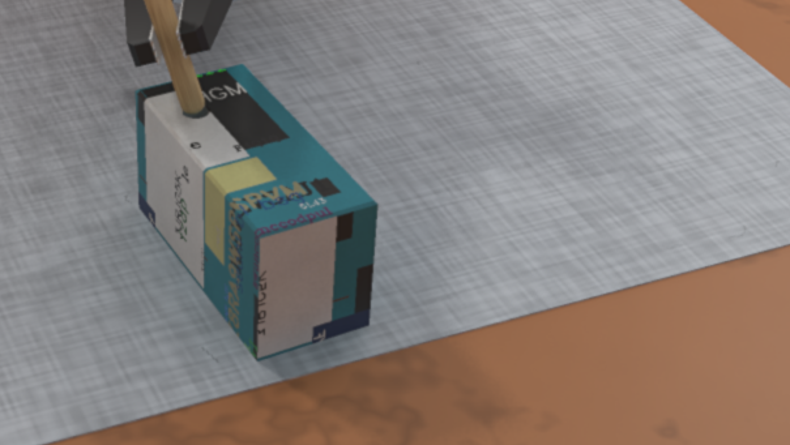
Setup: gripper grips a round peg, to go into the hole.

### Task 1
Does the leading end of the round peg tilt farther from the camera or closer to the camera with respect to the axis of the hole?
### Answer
Closer
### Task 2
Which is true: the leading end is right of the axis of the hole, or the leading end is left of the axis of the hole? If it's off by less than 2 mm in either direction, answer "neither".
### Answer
neither
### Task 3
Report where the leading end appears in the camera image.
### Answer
(195, 112)
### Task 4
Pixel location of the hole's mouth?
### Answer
(195, 110)
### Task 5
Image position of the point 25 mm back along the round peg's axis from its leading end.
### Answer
(165, 24)
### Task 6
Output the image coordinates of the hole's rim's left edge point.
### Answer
(182, 110)
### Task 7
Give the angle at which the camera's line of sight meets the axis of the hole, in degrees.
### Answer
58°
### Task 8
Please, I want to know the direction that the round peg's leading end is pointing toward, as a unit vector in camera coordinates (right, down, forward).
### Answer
[0.26, 0.82, 0.51]
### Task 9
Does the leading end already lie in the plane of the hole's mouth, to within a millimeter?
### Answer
Yes
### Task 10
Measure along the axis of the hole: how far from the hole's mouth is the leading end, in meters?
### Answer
0.0003 m
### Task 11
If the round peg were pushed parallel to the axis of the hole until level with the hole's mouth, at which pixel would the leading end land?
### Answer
(195, 113)
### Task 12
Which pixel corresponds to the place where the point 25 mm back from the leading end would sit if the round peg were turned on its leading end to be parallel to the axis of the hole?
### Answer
(195, 24)
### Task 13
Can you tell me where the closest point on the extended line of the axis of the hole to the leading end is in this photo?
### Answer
(195, 109)
